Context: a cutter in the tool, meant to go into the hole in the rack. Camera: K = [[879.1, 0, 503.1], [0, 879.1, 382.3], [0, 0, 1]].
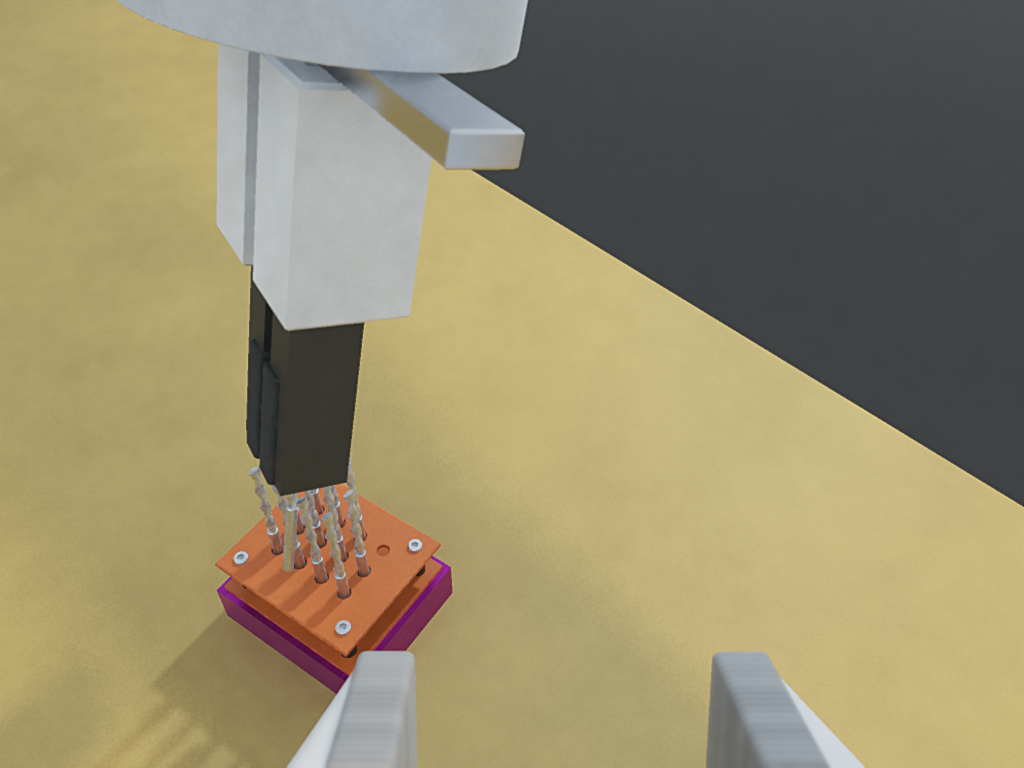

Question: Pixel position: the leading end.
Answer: (288, 568)
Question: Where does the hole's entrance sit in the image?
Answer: (382, 550)
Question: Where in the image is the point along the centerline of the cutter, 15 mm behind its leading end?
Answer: (290, 528)
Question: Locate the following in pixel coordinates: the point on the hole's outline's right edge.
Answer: (389, 548)
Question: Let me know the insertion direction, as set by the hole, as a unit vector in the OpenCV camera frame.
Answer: [-0.01, 0.69, 0.73]
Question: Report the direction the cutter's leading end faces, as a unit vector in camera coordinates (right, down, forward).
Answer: [-0.18, 0.83, 0.53]
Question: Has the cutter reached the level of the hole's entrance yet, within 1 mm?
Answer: no
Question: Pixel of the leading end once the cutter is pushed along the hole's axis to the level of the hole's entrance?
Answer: (294, 588)
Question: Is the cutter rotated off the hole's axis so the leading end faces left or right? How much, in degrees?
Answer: 14° left
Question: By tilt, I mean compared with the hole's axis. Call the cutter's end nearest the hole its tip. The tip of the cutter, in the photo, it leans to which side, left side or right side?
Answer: left
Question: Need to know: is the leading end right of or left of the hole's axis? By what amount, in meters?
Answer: 0.027 m left
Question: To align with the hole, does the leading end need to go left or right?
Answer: right
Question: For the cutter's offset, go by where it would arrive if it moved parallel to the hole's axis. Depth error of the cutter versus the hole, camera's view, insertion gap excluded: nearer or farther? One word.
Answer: nearer
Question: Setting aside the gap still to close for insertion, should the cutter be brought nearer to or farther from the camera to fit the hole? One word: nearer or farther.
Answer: farther
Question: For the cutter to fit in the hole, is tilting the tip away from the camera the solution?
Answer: Yes
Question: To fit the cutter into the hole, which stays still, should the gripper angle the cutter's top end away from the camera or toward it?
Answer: Angle the top end 10 degrees toward the camera.
